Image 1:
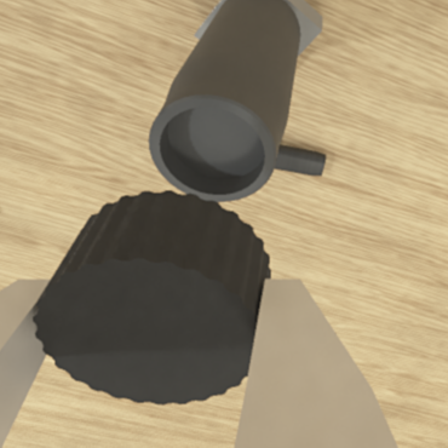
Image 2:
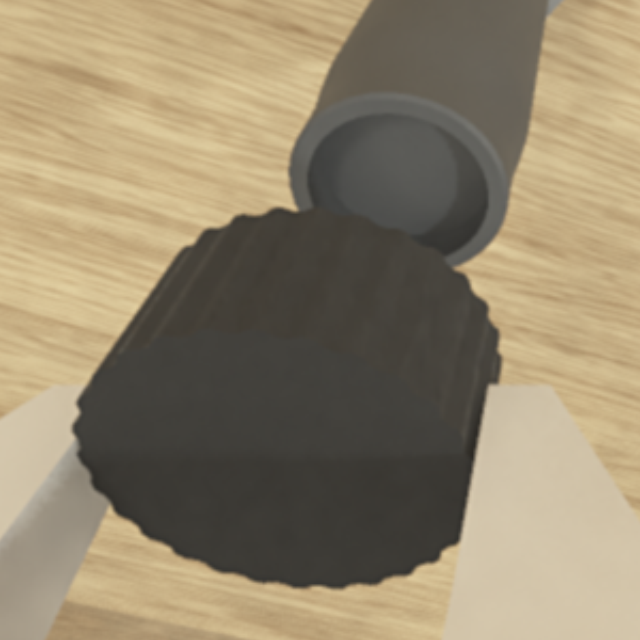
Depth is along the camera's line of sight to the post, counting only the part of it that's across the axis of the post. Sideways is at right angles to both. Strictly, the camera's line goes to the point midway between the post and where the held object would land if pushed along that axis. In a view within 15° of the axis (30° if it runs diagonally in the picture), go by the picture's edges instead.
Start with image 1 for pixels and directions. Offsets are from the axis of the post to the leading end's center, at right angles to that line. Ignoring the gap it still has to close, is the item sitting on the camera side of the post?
No

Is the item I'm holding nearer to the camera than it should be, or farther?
It's farther than it should be.

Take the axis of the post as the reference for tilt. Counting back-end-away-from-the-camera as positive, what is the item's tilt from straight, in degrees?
-2 degrees

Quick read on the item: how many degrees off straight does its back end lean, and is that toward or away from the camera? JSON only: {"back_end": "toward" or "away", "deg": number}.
{"back_end": "toward", "deg": 2}

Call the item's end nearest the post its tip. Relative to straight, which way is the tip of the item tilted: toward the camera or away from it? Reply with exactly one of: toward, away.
away

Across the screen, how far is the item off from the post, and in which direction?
1.3 mm to the right

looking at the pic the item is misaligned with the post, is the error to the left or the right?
to the right

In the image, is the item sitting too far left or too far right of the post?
Right
